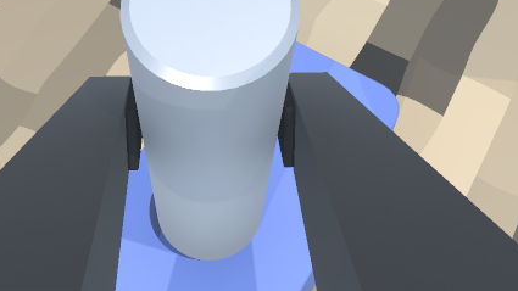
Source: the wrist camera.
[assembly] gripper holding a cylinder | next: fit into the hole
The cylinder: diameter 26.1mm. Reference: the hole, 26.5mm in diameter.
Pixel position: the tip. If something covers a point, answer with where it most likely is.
(209, 209)
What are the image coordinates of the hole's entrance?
(201, 208)
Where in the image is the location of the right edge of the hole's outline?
(253, 206)
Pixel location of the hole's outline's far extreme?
(199, 160)
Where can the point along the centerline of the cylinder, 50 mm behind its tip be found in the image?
(209, 137)
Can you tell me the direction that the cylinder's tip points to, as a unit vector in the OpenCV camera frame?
[-0.01, 0.45, 0.89]
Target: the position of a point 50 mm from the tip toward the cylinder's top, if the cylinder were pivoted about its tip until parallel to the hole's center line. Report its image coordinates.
(206, 117)
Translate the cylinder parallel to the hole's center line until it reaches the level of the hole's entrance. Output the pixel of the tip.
(209, 211)
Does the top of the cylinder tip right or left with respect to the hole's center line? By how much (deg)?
0 degrees
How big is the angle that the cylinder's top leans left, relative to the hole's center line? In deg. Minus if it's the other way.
0
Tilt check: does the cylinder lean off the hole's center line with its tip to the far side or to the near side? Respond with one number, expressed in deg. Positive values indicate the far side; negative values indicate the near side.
5
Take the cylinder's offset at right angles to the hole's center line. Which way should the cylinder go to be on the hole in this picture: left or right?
left
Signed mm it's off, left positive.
-2 mm
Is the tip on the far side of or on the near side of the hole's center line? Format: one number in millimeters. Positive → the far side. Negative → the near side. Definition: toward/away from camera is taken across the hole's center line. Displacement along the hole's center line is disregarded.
-1
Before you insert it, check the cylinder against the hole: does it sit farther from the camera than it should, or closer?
Closer
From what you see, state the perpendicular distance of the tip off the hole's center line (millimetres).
2 mm
